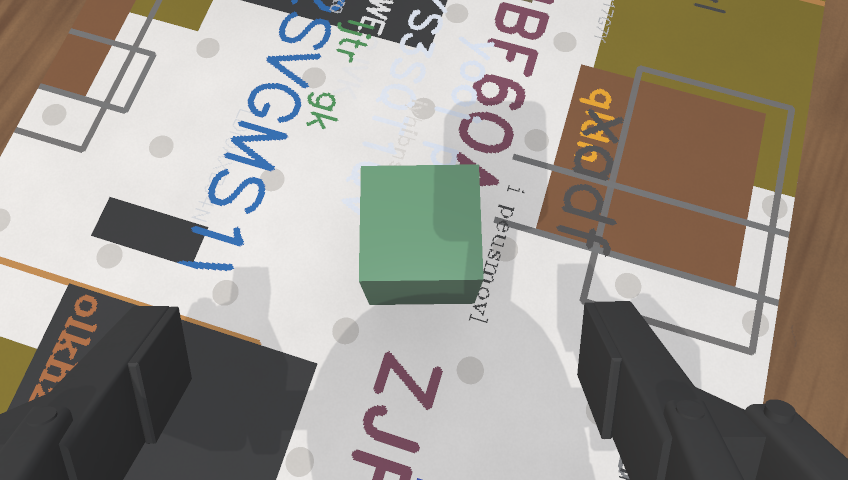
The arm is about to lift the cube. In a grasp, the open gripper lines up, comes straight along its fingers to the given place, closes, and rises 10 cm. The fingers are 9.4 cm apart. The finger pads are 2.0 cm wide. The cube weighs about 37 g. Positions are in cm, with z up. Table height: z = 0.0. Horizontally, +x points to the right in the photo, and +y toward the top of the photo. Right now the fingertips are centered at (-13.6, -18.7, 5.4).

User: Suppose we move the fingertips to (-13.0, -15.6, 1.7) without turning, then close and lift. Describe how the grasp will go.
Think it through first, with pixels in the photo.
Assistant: Open fingertips: (258, 260) and (563, 257)
Their height above the table: 1.7 cm
Way in: clear.
The fingers overlap it by 2.1 cm from their tips.
Width at the pads: 3.4 cm
Once gripped, the pads press on it head-on.
Weight: about 37 g
Center of mass: (420, 238)
The pads can hold that.
Answer: It's held firmly, and lifts cleanly.
